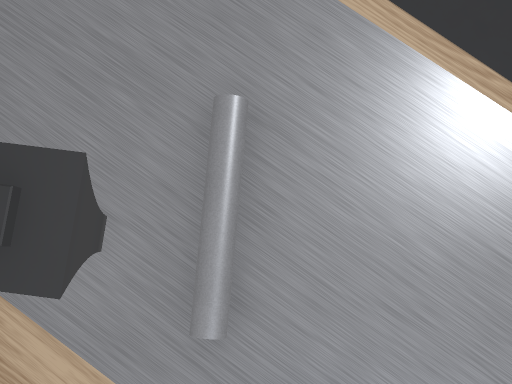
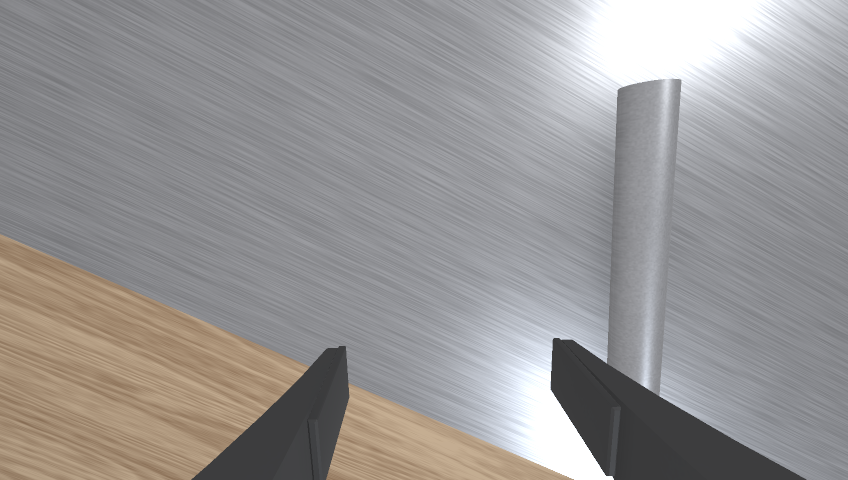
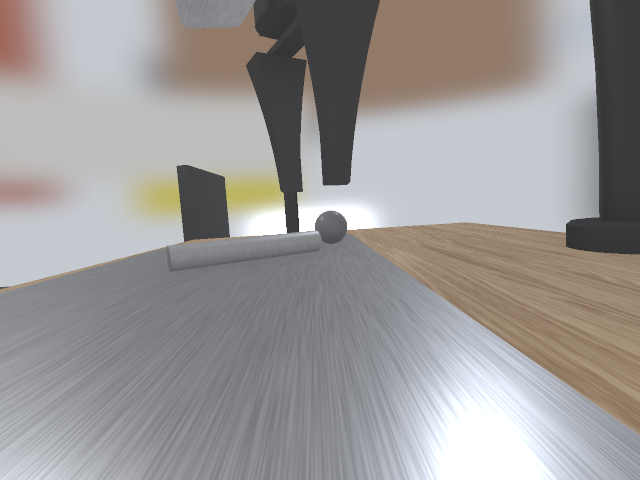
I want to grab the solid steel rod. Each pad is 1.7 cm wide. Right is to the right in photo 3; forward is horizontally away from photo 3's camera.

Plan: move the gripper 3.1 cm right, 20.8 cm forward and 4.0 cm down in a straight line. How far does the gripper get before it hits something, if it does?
About 12.9 cm
